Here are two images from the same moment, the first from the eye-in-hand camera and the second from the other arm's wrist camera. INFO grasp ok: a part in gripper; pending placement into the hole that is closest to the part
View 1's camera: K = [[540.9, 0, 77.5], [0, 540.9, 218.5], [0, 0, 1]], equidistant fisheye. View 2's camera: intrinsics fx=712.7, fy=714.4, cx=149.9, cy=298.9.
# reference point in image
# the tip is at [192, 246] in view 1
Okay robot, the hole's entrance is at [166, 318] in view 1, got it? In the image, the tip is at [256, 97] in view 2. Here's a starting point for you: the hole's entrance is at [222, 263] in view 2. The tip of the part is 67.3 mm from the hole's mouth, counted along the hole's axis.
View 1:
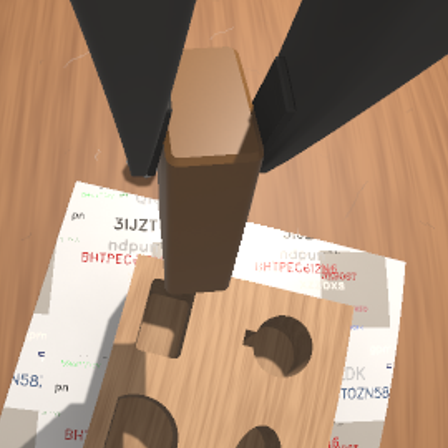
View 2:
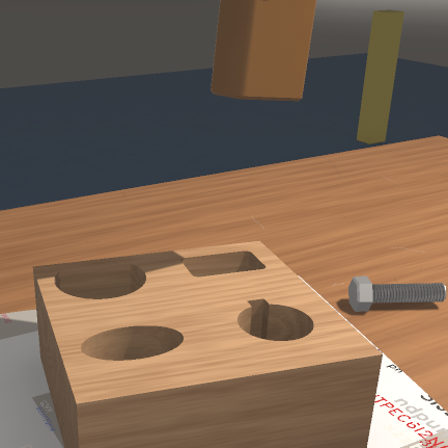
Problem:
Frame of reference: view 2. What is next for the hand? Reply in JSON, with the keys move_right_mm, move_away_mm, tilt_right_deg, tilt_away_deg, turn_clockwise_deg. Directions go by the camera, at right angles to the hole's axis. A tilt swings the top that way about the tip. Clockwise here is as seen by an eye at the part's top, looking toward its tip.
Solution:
{"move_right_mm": -9.4, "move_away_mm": -2.6, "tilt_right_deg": -4, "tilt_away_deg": -8, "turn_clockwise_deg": 18}
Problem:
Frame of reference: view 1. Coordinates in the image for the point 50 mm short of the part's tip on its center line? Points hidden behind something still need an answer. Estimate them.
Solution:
[201, 148]
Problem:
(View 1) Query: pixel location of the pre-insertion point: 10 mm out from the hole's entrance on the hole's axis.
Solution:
[167, 313]
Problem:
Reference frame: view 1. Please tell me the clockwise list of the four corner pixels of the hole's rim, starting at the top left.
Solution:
[153, 277], [197, 287], [179, 360], [133, 348]
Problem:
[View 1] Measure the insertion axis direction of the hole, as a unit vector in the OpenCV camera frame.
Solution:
[0.08, 0.37, 0.93]
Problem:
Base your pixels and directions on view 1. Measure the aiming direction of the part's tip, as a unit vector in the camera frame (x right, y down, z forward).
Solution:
[0.14, 0.49, 0.86]
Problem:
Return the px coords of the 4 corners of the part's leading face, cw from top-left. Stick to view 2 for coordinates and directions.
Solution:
[211, 94], [269, 96], [299, 101], [240, 99]
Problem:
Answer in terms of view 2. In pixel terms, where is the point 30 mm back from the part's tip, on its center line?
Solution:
[267, 11]
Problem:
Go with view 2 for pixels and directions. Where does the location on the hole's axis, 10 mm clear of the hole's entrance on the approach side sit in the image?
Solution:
[223, 241]
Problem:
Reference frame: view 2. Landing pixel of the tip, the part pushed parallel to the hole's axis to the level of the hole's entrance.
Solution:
[245, 262]
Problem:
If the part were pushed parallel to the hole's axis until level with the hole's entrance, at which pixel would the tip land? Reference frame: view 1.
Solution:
[174, 297]
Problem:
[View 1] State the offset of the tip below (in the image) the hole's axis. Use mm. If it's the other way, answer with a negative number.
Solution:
-8.9
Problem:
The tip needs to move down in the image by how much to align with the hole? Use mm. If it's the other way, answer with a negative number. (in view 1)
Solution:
8.9
